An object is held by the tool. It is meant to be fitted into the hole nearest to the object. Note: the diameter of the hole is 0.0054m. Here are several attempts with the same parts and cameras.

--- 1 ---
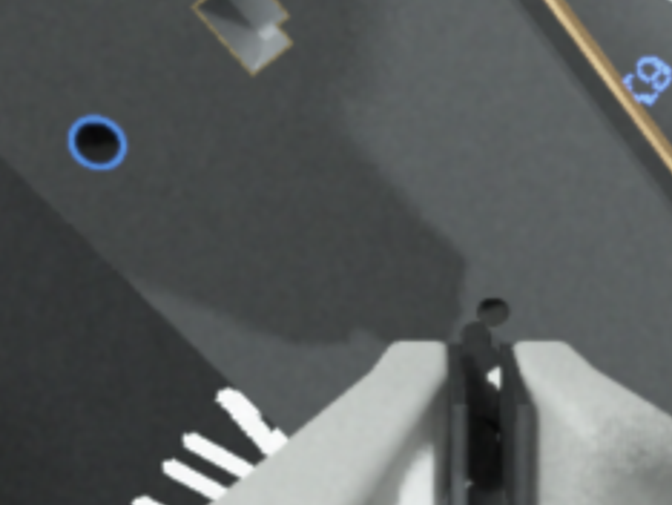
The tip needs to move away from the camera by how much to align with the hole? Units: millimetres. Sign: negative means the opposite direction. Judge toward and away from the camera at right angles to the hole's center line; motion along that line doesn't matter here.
1.0
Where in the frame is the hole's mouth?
[492, 313]
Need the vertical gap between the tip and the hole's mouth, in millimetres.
8.0 mm

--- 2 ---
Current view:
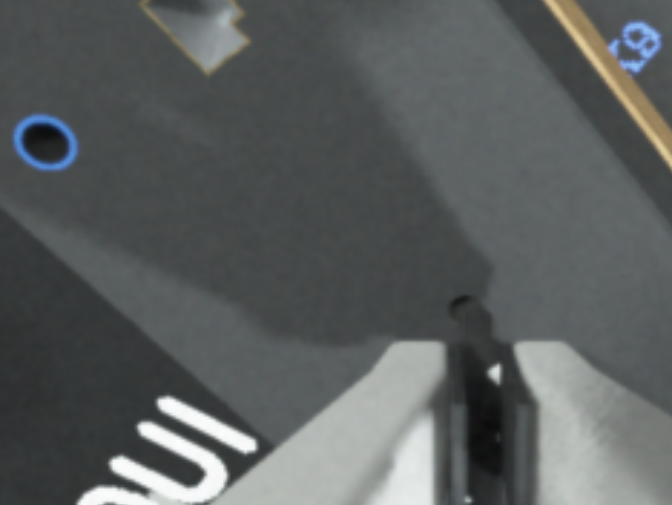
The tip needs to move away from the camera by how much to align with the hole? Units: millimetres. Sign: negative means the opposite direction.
-0.4
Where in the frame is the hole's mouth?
[466, 311]
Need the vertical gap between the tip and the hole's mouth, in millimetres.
1.6 mm

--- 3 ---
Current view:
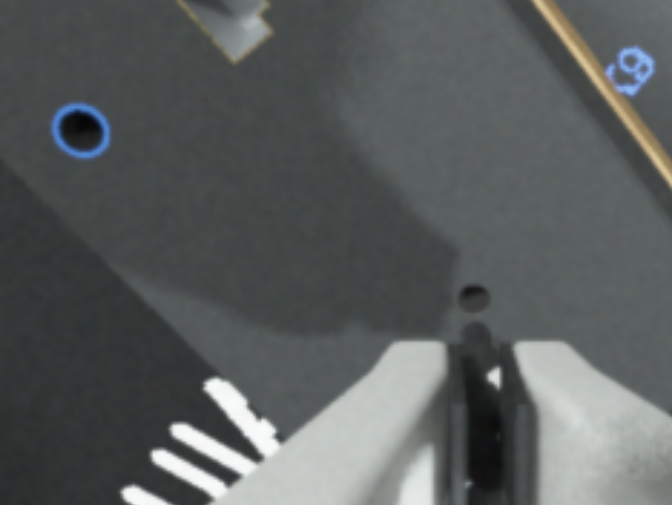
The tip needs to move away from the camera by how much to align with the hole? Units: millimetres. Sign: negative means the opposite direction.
0.0
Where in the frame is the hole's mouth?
[473, 300]
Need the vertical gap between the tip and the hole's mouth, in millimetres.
10.9 mm

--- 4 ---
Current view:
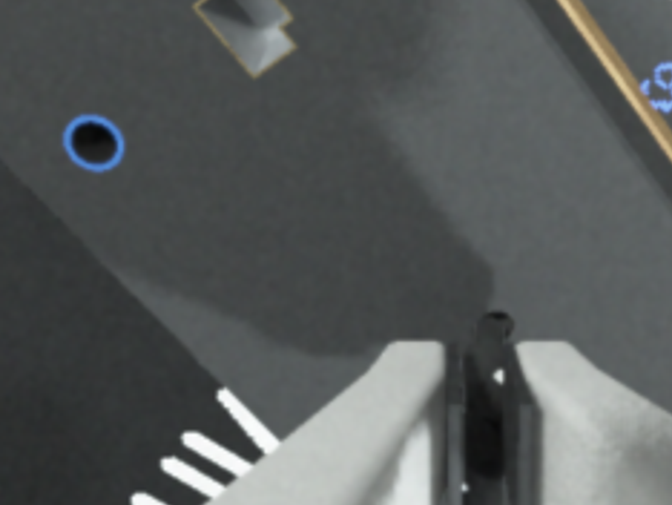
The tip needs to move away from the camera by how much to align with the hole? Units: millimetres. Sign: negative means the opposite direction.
0.8
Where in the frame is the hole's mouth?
[497, 326]
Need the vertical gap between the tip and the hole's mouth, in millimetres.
2.2 mm

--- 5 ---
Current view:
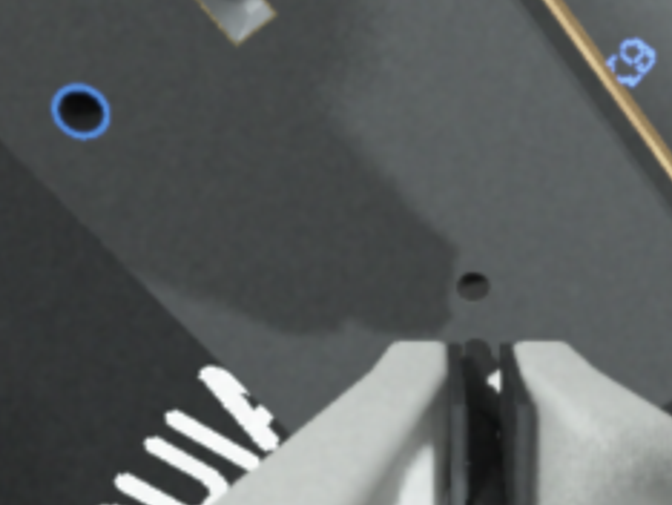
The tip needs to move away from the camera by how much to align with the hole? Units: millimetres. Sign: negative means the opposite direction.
-5.0
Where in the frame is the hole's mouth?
[472, 287]
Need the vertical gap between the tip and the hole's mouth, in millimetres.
11.7 mm

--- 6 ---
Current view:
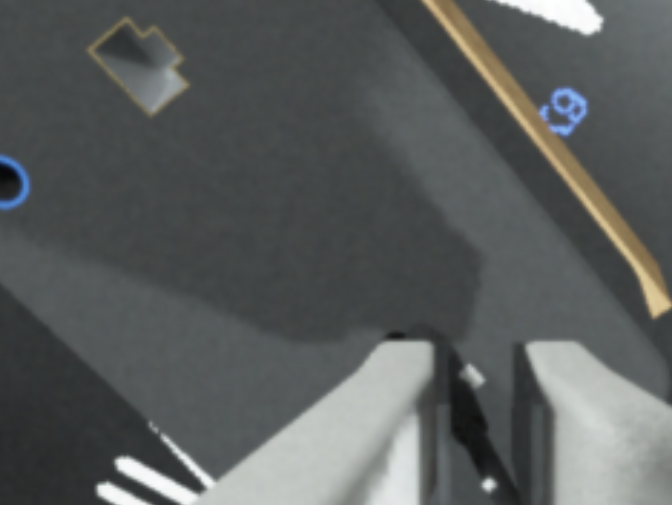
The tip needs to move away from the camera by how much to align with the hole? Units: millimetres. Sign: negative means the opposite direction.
7.5
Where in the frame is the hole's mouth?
[396, 346]
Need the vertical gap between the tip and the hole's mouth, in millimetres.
8.8 mm

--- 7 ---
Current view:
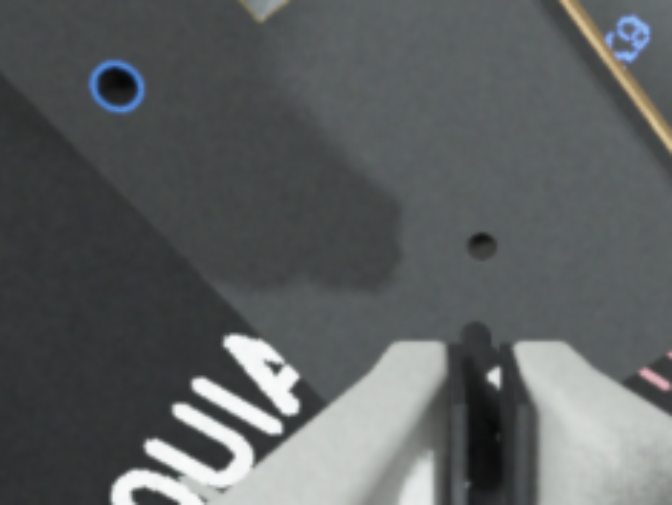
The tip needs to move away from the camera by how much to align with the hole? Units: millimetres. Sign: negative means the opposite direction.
-1.2
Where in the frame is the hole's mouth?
[481, 247]
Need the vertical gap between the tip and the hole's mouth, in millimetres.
27.4 mm

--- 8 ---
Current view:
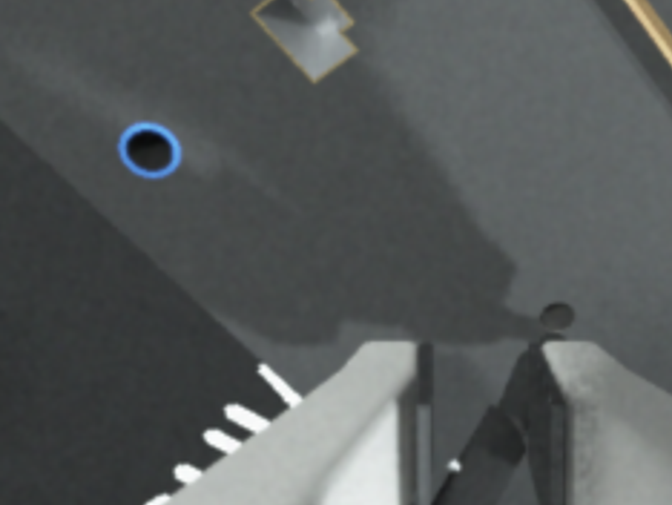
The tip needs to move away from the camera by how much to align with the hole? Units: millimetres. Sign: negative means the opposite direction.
-2.2
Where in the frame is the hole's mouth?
[557, 317]
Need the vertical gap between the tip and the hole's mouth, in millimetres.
4.0 mm
